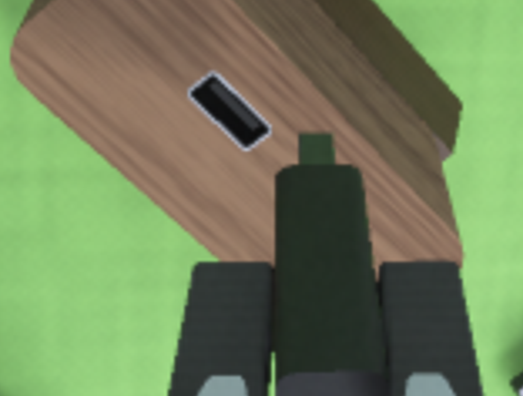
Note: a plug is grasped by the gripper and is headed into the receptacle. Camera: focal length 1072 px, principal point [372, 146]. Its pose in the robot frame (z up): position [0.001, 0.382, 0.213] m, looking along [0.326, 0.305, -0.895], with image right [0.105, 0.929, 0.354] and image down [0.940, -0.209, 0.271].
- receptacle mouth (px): [230, 112]
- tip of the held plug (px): [315, 171]
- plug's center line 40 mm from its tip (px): [328, 384]
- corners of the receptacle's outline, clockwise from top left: [187, 93], [213, 72], [271, 130], [245, 149]
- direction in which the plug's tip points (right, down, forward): [-0.08, -0.51, 0.86]
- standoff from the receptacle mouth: 19.5 mm
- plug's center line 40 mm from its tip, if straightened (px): [328, 384]
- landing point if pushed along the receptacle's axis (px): [311, 100]
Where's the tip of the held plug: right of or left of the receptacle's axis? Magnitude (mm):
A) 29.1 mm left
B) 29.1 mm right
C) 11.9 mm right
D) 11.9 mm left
C
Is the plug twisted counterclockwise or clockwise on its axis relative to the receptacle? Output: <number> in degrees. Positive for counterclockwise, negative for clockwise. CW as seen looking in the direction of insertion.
-40
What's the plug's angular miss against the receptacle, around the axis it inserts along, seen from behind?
40 degrees clockwise
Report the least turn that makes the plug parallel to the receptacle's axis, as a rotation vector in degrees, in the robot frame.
[0, 0, 0]
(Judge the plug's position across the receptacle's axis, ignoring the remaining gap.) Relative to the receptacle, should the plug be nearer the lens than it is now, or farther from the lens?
Farther
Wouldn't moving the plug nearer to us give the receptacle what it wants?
No
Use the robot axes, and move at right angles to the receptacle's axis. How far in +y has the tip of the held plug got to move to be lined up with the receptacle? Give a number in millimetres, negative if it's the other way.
-11.5
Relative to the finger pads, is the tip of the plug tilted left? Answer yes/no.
yes
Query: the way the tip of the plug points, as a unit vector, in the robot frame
[-0.21, 0.30, -0.93]
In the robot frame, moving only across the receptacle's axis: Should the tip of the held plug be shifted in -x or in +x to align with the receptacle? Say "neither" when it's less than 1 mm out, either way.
neither
